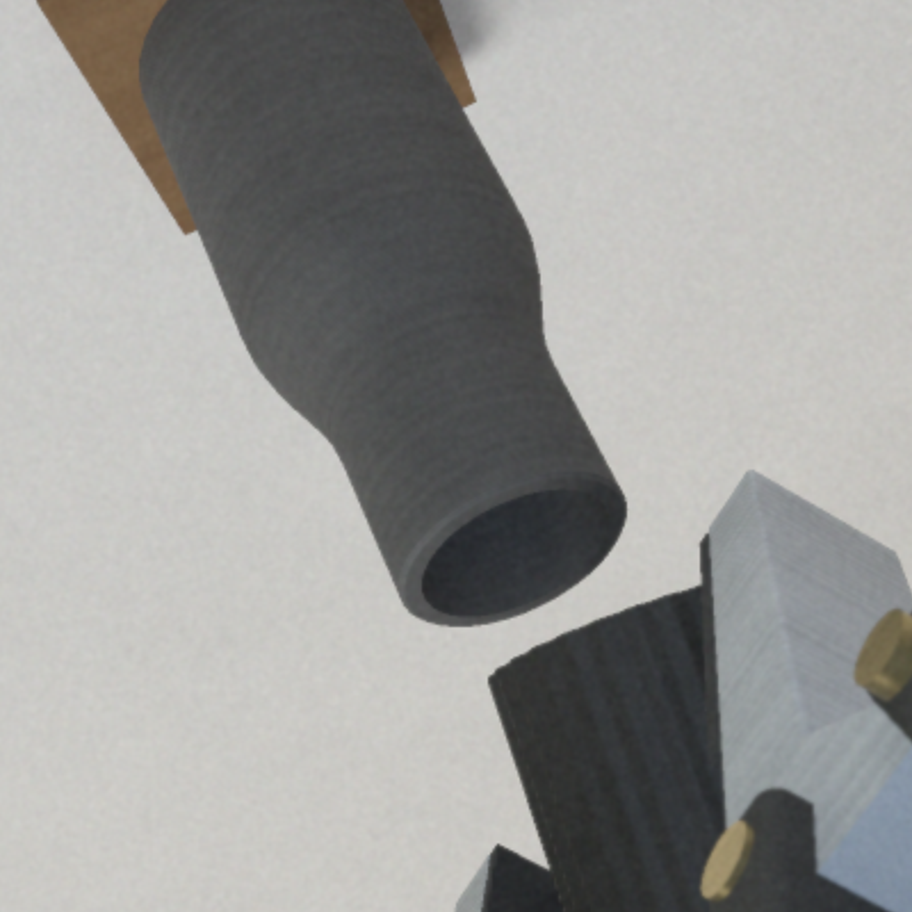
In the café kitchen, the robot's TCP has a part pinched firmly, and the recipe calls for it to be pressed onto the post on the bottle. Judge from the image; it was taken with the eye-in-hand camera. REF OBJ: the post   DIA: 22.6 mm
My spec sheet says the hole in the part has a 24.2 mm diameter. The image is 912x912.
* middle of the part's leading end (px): [635, 629]
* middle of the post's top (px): [517, 555]
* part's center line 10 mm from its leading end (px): [673, 735]
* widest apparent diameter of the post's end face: 237 px
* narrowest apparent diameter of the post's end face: 119 px
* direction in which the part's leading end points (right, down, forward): [-0.34, -0.91, 0.22]
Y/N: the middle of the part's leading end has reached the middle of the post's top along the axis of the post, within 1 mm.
no
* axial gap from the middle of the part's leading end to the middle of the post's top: 11 mm
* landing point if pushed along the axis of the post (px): [585, 531]
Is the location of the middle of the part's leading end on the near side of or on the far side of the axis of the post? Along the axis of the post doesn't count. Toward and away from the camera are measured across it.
far side
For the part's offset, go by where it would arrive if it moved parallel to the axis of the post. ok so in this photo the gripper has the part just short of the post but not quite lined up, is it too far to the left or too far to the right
too far to the right
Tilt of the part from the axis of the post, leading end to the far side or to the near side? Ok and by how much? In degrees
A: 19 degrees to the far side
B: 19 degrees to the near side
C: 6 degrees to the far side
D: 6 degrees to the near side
B
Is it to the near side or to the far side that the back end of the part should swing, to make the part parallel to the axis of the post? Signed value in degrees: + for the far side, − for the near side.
-19
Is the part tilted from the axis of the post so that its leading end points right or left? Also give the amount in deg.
7 degrees right
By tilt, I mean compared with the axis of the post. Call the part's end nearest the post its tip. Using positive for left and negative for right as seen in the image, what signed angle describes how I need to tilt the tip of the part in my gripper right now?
7°
